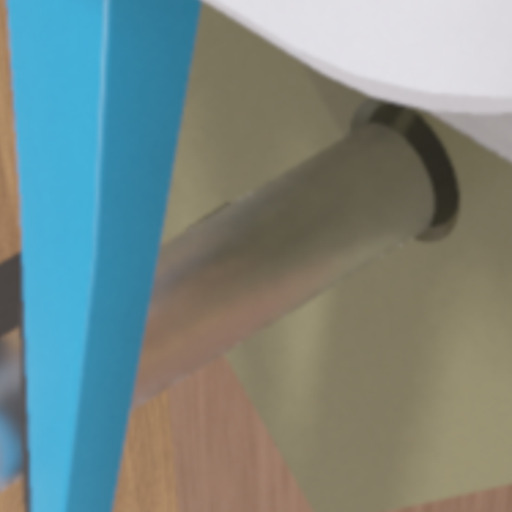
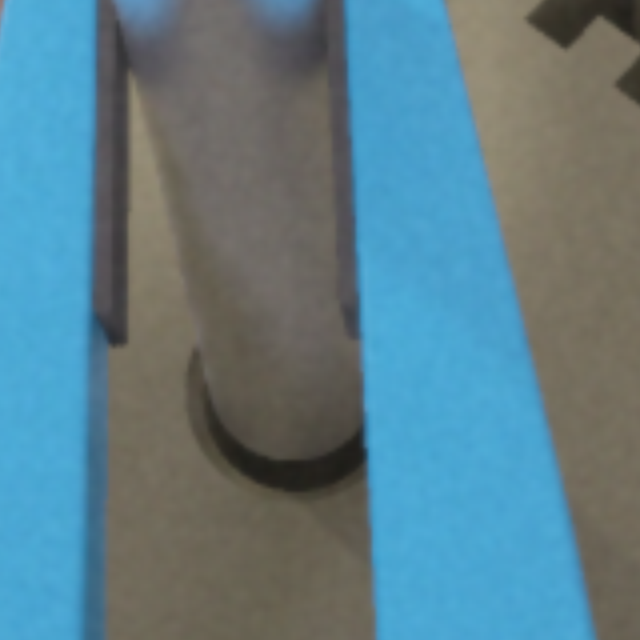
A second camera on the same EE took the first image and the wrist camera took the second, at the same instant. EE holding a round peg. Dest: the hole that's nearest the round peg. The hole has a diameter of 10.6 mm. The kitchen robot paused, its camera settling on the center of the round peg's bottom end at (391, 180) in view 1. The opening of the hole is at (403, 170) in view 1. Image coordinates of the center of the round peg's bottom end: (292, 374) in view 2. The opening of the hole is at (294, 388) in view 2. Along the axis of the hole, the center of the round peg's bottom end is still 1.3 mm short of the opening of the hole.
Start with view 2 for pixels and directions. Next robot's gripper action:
It's lined up and straight, so push it straight in.

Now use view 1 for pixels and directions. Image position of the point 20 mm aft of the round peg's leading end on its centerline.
(194, 298)

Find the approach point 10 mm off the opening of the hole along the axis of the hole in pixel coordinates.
(307, 228)

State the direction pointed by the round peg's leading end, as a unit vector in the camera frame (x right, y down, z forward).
[0.80, -0.52, 0.31]

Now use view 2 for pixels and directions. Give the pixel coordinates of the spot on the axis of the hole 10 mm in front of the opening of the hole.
(278, 307)

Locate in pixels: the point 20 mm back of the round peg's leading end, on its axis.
(259, 201)

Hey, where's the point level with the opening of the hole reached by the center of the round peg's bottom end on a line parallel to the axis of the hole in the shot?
(294, 384)

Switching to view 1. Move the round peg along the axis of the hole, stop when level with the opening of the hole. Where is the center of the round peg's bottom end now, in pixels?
(403, 172)

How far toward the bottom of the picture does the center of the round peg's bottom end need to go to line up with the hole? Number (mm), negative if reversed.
-0.2
